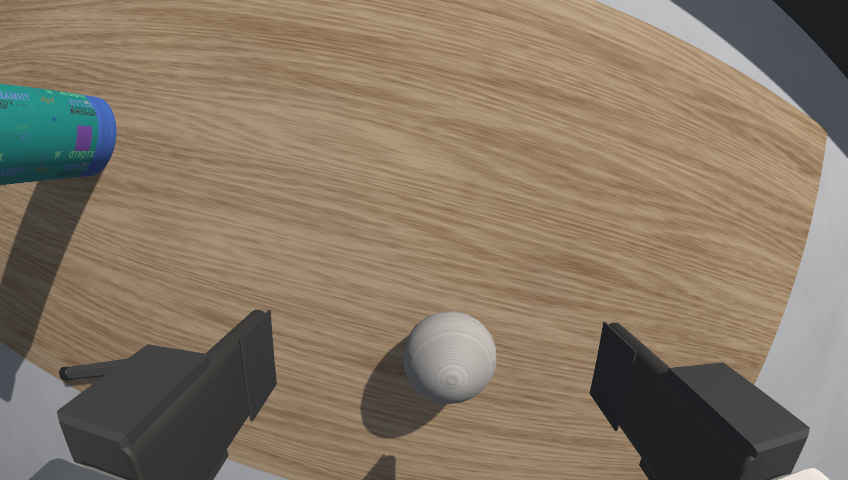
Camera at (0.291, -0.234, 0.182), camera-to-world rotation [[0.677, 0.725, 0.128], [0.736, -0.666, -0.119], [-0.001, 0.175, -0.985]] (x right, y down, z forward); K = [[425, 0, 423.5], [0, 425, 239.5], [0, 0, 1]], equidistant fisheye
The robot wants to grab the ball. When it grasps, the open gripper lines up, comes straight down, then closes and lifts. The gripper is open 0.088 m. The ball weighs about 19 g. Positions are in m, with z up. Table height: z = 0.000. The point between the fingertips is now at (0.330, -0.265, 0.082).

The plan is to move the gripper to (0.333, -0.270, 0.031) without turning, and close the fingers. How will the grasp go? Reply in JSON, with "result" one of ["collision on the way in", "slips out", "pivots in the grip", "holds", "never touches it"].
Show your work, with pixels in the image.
Open fingertips: (316, 308) and (544, 316)
Their height above the table: 0.031 m
Way in: clear.
The fingers overlap it by 0.004 m from their tips.
They meet a corner or a slope.
That's too steep for friction to hold.
Answer: {"result": "slips out"}
